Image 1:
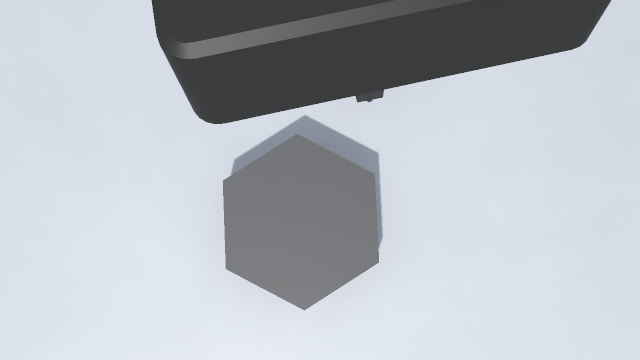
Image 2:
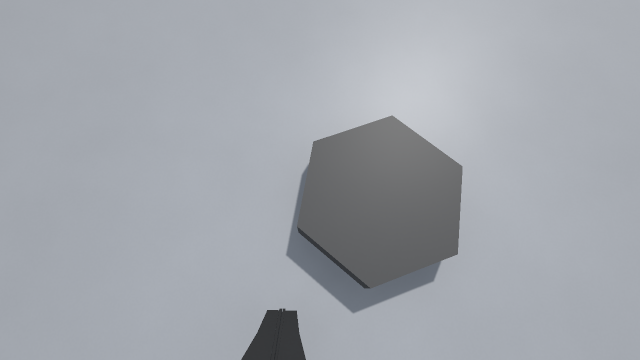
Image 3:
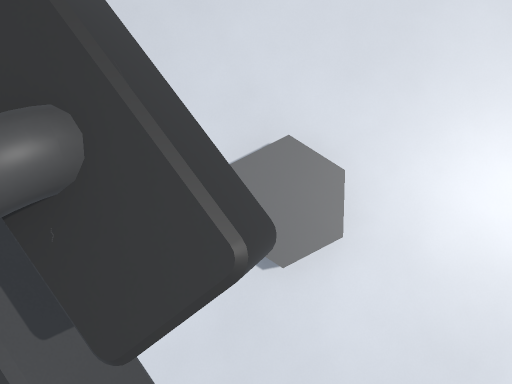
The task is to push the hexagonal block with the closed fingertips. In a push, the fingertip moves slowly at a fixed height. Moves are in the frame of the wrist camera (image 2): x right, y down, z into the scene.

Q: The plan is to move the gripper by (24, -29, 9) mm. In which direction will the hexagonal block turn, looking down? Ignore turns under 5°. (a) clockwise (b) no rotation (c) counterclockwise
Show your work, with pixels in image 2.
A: The push goes from (282, 327) to (350, 235).
In image 2, it goes mostly up.
The center of mass is at (378, 200).
The push's line passes through the center of mass.
Pushing up, through the center of mass, slides it with almost no turn.
Answer: b
